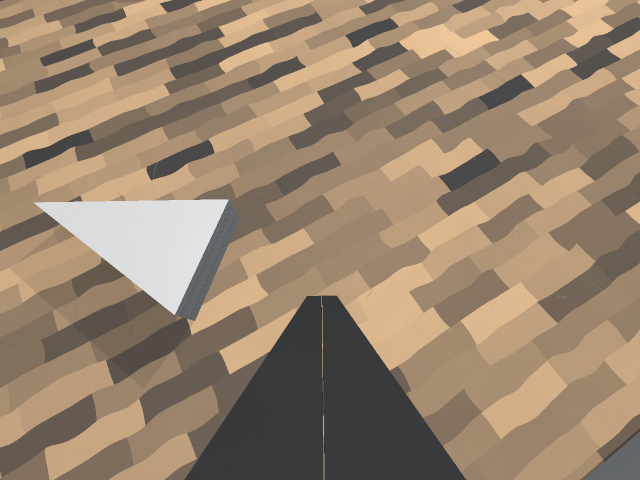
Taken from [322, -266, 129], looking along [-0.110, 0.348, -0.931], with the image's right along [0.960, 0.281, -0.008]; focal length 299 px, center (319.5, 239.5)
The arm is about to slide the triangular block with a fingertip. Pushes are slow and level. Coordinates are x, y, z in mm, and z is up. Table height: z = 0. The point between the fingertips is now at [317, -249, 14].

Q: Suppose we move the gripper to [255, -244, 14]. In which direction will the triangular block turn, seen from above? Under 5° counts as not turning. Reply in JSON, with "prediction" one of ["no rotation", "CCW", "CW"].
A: {"prediction": "no rotation"}
